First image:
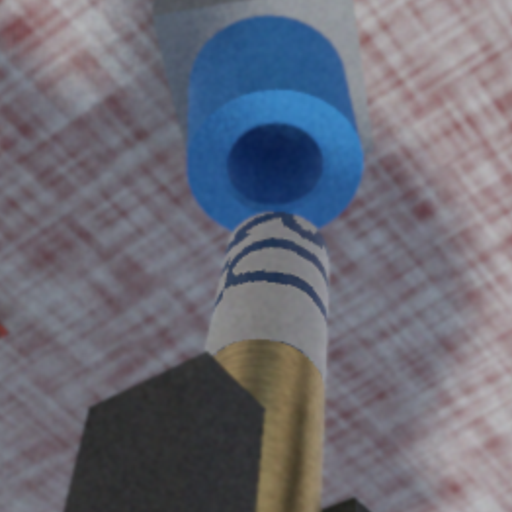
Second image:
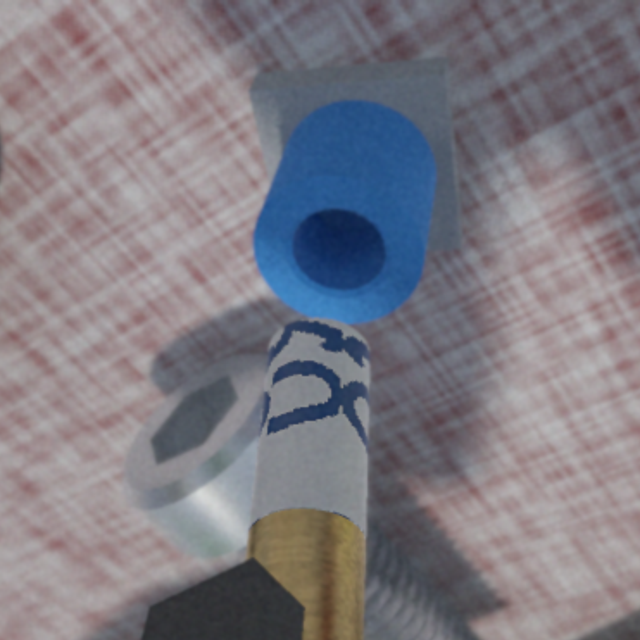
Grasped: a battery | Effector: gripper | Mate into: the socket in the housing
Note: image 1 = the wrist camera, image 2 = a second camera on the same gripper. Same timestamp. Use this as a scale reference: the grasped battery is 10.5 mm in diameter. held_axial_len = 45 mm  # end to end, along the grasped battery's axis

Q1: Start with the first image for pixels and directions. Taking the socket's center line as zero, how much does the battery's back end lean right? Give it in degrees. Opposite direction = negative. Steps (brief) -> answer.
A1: Leading end at (277, 256)
20 mm back along its center line: (263, 370)
If it were straight, that would be at (289, 397)
The difference has a component of 22.7 px left
At about 11.77 px/mm, that's 22.7 / 11.77 = 1.9 mm
Its back end leans asin(1.9 / 20) = 5° that way, so its leading end points right
Answer: -5
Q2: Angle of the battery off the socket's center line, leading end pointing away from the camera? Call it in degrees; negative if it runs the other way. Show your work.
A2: Leading end at (277, 256)
20 mm back along its center line: (263, 370)
If it were straight, that would be at (289, 397)
The difference has a component of 25.8 px closer to the camera
At about 8.7 px/mm, that's 25.8 / 8.7 = 3.0 mm
Its back end leans asin(3.0 / 20) = 9° that way, so its leading end points farther from the camera
Answer: 9
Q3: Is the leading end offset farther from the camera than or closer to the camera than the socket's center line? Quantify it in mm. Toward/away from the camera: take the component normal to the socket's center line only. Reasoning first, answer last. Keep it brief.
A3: The first image: leading end at (277, 256), socket at (275, 168)
The second image: leading end at (319, 351), socket at (338, 254)
Let g be the gap along the axis, d the offset away from the first image's camera, and s the offset to the right in the first image
s ≈ -0.6 mm
In the first image it looks 8.9 mm out along the axis: 0.54 g + 0.84 d = 8.9
In the second image it looks 10.1 mm out along the axis: 0.56 g - 0.8 d + 0.23 s = 10.1
Solving: g = 17.4 mm, d = -0.6 mm
Answer: 0.6 mm closer
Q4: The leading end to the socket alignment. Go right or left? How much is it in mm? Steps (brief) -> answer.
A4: Leading end at (277, 256), socket at (275, 168)
Gap along the axis ≈ 17.5 mm
Pushed straight in, it lands at (270, 164)
Its miss has a component of 5.1 px left
Scale that way ≈ 8.81 px/mm
Offset = 5.1 / 8.81 = 0.6 mm
Answer: 0.6 mm right
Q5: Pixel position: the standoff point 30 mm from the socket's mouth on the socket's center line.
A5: (291, 343)
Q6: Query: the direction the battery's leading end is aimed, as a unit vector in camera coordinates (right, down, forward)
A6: [0.01, -0.43, 0.90]
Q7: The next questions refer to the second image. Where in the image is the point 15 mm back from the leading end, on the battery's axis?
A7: (311, 467)
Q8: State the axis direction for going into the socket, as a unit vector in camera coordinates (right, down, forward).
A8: [0.12, -0.66, 0.74]
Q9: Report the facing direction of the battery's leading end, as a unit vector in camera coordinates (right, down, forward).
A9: [0.01, -0.77, 0.64]
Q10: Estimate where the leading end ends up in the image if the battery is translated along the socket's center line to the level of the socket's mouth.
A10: (343, 258)
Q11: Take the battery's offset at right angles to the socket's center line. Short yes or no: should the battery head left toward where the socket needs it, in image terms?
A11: Yes
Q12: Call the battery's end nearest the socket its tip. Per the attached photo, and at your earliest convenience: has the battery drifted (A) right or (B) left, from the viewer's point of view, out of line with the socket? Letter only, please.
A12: A
